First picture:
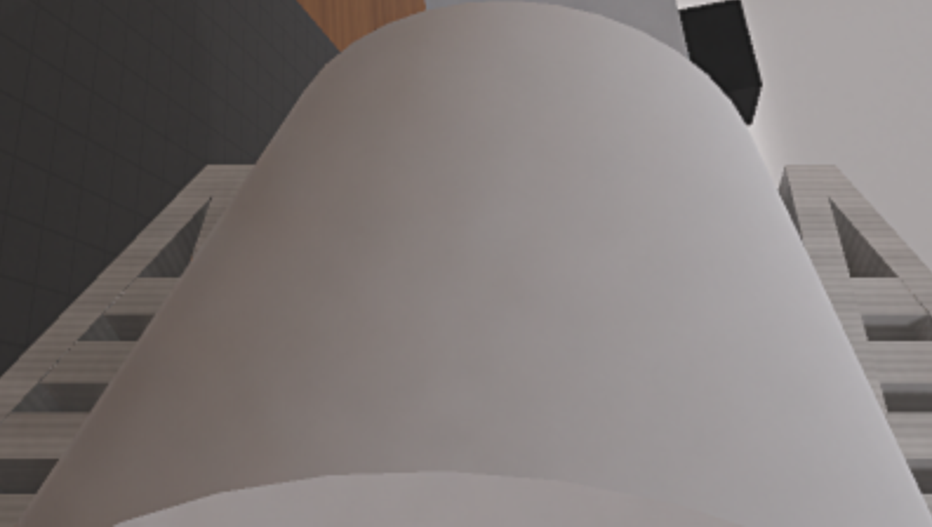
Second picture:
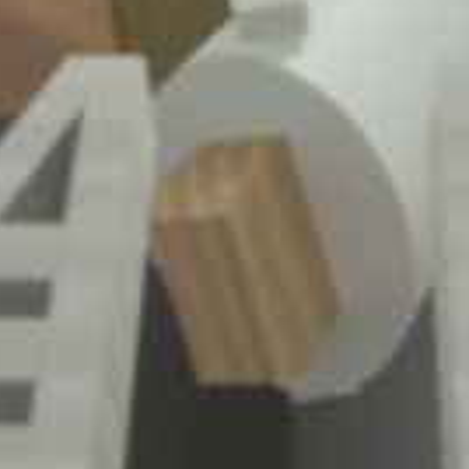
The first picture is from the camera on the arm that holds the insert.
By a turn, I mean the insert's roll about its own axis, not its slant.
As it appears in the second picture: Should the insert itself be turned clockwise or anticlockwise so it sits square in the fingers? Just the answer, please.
Clockwise
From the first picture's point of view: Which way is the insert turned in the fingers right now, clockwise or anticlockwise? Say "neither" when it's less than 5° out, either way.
Clockwise
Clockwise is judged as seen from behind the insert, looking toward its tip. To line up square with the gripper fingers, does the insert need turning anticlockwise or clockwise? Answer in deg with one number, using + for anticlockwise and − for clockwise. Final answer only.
10
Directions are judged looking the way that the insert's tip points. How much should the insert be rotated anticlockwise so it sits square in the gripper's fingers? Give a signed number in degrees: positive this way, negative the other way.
10
